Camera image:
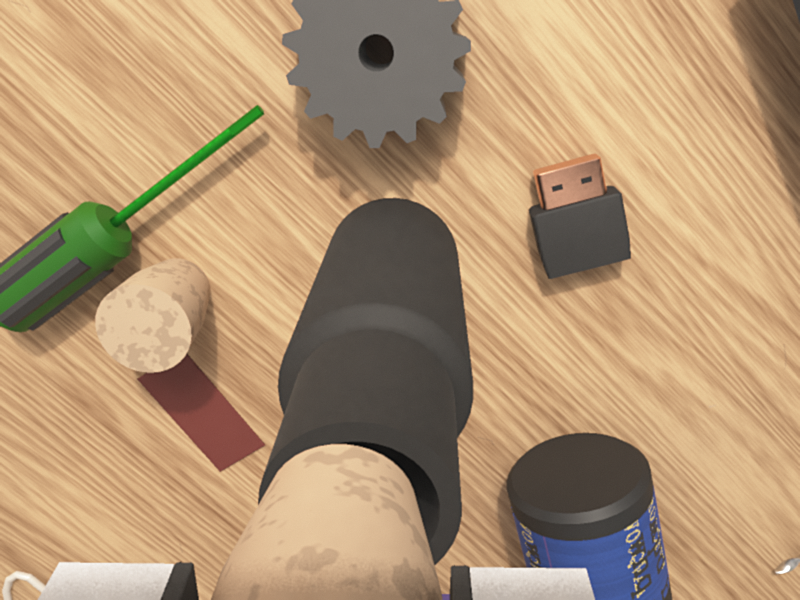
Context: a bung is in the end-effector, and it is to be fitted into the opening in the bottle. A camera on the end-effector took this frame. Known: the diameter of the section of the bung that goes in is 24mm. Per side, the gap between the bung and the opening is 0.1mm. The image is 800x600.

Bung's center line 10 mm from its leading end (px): (334, 564)
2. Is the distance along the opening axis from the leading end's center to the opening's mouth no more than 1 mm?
No
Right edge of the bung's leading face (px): (414, 514)
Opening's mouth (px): (359, 510)
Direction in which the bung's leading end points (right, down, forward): [0.01, -0.42, 0.91]
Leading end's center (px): (342, 505)
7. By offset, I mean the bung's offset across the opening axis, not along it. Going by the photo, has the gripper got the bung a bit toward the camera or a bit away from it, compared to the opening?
A bit toward the camera, 12.2 mm.
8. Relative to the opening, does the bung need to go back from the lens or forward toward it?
Back from the lens, 12.2 mm.
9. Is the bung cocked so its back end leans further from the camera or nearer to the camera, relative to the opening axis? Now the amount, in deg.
Further, 3°
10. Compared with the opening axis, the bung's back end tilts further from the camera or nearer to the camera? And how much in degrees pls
Further, 3°
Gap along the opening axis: 14.9 mm
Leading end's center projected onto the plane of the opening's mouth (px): (353, 439)
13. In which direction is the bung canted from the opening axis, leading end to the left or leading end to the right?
Left
